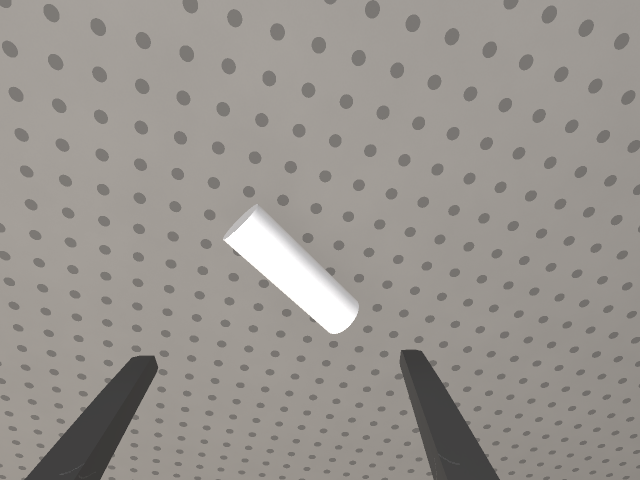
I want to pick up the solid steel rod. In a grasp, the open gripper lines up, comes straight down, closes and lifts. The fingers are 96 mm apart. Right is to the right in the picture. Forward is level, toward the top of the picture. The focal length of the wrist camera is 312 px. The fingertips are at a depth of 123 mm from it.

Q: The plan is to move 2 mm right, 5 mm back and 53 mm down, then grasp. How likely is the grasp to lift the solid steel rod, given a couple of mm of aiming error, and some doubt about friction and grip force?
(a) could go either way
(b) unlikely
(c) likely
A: b

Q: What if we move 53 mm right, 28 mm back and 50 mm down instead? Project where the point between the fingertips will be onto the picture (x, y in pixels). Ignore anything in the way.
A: [382, 326]

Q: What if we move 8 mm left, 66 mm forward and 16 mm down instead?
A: [249, 184]

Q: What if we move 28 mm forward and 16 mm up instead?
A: [268, 332]
